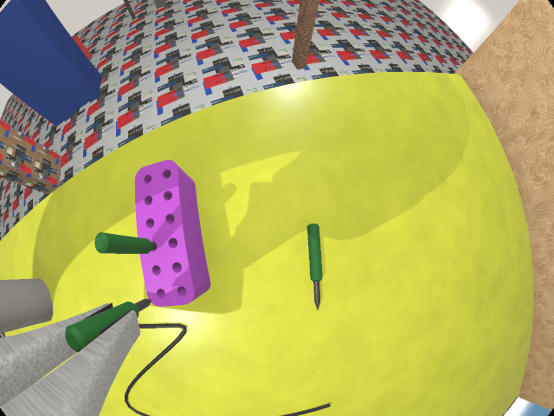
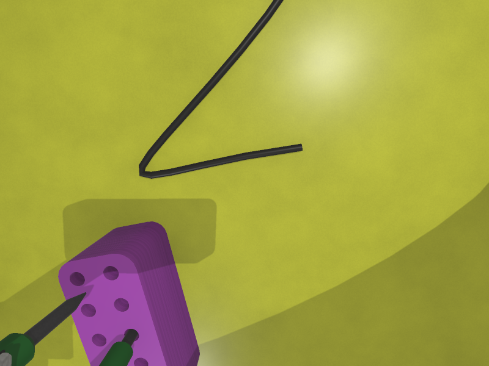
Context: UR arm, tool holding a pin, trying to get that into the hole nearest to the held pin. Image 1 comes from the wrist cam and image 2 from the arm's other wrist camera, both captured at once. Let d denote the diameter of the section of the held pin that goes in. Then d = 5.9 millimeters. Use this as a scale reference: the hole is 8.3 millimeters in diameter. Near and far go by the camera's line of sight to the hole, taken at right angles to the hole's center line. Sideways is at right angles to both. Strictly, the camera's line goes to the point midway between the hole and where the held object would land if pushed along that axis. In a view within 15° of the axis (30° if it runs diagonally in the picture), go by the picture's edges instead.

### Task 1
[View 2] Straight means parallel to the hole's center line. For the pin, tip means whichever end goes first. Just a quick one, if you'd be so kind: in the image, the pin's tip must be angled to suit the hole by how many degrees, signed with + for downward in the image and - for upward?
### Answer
-4°
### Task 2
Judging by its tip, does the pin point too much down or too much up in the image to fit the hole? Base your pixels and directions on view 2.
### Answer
down
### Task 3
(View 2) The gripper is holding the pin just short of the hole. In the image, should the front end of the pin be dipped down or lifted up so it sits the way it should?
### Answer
up
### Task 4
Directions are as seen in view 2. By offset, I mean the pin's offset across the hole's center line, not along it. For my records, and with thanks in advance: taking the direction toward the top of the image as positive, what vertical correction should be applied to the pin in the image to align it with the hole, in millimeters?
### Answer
-2 mm
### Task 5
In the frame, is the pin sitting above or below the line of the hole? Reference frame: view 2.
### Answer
Above
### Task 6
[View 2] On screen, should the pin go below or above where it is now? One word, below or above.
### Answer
below
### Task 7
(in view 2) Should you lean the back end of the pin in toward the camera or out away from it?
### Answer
toward
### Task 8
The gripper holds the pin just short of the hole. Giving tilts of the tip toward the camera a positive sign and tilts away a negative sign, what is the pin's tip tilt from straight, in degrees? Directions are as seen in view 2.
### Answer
+4°
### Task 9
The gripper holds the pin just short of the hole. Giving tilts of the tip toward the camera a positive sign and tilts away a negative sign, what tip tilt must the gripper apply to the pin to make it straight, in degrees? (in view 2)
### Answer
-4°
